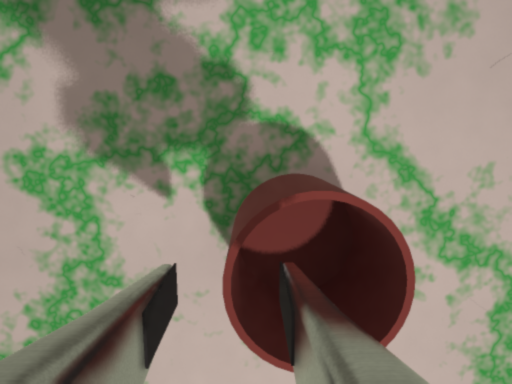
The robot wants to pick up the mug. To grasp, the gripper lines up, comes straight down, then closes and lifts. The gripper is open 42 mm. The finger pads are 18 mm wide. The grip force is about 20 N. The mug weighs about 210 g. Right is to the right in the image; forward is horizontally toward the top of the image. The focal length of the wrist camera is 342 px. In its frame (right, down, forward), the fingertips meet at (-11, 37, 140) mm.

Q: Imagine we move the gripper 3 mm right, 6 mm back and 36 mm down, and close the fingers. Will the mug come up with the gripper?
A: Yes
